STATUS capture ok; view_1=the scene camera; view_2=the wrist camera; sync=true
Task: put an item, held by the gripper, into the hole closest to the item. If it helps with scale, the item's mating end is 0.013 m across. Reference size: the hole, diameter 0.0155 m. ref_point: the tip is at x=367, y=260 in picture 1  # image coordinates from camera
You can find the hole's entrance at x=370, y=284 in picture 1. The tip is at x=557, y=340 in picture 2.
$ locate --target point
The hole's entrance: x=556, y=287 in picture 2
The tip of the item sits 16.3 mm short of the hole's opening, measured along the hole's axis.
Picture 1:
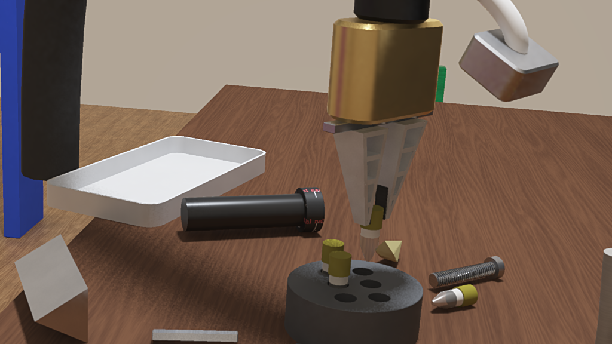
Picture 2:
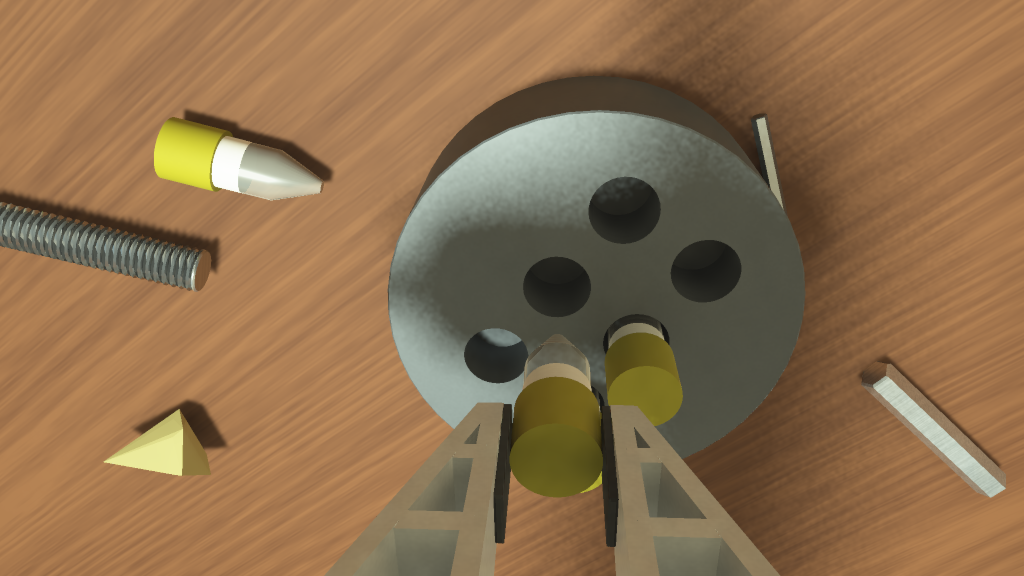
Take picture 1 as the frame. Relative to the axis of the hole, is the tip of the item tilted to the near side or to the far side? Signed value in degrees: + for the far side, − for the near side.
0.0
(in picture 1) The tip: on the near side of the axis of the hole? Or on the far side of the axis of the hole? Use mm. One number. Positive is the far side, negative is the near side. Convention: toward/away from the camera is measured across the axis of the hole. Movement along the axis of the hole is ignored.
2.3
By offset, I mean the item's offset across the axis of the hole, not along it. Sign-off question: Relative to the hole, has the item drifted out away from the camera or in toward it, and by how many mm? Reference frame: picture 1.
Out away from the camera, 2.3 mm
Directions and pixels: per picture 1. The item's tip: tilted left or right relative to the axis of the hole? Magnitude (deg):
0.0 deg
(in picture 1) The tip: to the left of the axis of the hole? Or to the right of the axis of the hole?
Left
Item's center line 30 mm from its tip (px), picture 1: x=371, y=220
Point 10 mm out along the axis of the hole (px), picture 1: x=371, y=270
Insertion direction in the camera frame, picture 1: [-0.07, 0.96, 0.27]
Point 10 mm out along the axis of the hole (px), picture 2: x=556, y=308
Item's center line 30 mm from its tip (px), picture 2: x=556, y=427
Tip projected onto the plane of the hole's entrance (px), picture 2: x=557, y=304
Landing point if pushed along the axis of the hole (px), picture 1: x=365, y=282
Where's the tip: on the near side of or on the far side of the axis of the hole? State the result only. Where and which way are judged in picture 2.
Far side
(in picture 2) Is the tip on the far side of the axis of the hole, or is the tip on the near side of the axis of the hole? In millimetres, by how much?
Far side, 4.3 mm
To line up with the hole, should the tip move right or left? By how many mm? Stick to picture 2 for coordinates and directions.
Left, 0.3 mm
